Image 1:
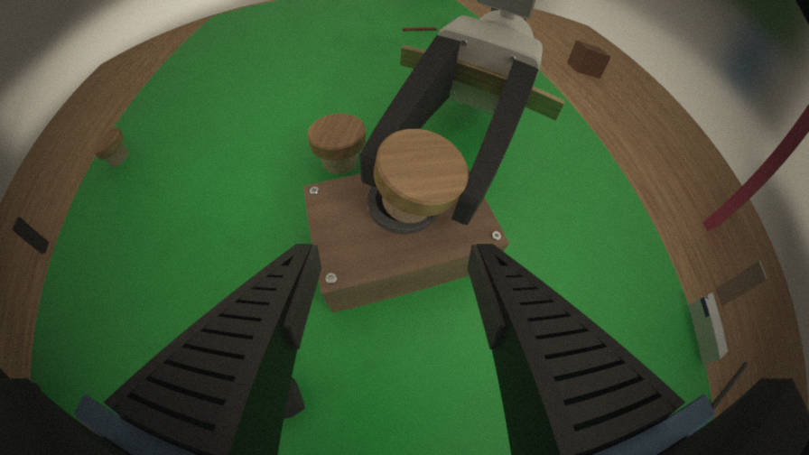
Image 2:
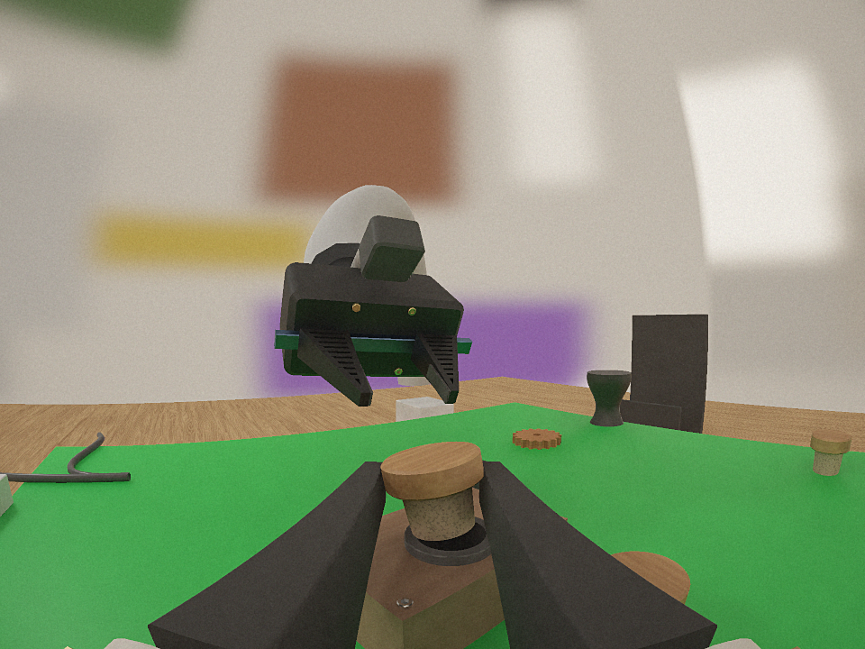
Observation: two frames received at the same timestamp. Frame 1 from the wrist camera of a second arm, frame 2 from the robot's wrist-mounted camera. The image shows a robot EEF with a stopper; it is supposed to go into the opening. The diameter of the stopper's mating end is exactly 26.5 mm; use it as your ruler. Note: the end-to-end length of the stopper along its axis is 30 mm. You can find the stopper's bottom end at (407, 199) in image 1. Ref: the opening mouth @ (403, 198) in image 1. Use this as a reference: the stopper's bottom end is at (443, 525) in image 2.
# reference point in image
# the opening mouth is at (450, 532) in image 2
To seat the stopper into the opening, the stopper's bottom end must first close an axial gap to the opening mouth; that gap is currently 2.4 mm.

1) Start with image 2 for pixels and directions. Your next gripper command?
Tilt the stopper's upper end 10° right and 3° toward the camera, pivoting on its lower end. Move the stopper 2.8 mm right and 1.4 mm toward the camera. Then guide it straight in.
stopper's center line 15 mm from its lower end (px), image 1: (415, 182)
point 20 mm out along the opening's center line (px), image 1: (407, 169)
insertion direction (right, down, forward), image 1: [-0.05, 0.52, 0.85]
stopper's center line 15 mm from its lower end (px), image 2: (436, 491)
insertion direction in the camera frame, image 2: [0.00, 1.00, 0.00]
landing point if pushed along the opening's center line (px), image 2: (443, 531)
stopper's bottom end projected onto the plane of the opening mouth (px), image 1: (407, 202)

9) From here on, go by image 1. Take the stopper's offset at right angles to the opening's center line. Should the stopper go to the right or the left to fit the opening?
It should go to the left.

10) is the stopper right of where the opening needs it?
yes
